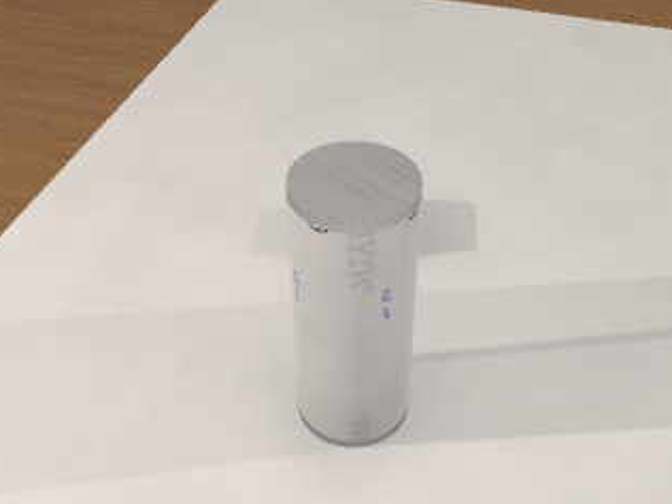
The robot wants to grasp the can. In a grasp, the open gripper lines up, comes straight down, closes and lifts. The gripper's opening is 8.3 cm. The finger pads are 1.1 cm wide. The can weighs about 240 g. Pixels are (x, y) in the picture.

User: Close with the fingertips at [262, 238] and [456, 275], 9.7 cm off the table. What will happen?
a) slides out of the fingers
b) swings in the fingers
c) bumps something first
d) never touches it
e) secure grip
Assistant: e
